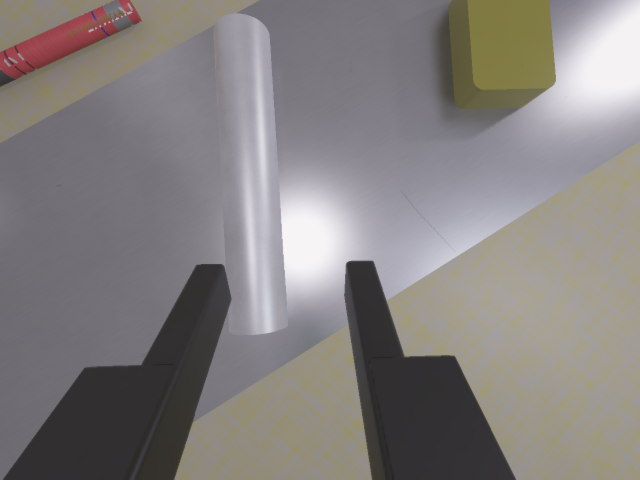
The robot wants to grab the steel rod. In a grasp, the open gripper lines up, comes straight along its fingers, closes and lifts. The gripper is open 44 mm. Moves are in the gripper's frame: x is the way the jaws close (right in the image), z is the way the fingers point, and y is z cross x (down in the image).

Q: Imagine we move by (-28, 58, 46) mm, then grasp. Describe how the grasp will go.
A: It slips out of the fingers as they lift.
